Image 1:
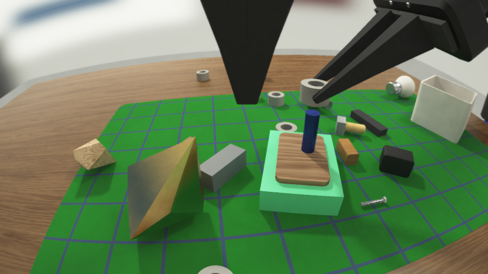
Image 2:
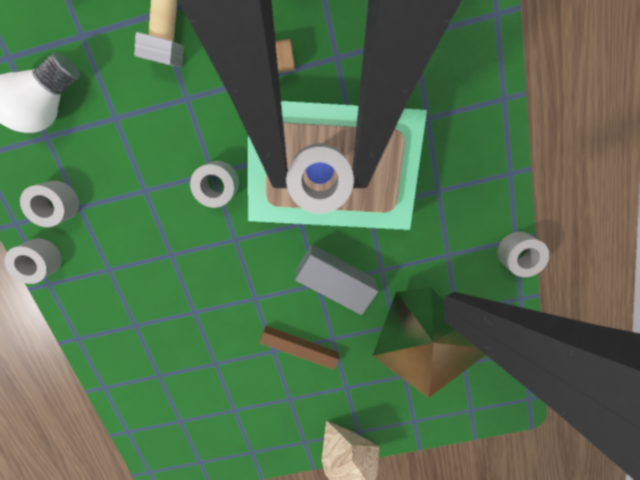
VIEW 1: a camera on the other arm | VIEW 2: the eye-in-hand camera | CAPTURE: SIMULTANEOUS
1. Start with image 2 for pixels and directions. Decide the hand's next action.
It's lined up and straight, so slide it straight on.
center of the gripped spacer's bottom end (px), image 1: [314, 100]
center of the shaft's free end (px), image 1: [312, 112]
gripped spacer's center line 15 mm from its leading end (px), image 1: [316, 85]
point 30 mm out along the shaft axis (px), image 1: [316, 82]
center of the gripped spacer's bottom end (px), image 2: [319, 174]
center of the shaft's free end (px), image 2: [319, 169]
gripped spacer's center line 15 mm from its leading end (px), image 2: [319, 180]
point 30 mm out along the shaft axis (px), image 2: [319, 181]
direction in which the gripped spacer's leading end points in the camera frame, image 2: [0.00, -0.33, 0.94]
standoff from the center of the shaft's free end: 12.0 mm
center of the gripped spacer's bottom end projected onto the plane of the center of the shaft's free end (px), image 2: [319, 170]
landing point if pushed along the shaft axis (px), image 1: [312, 112]
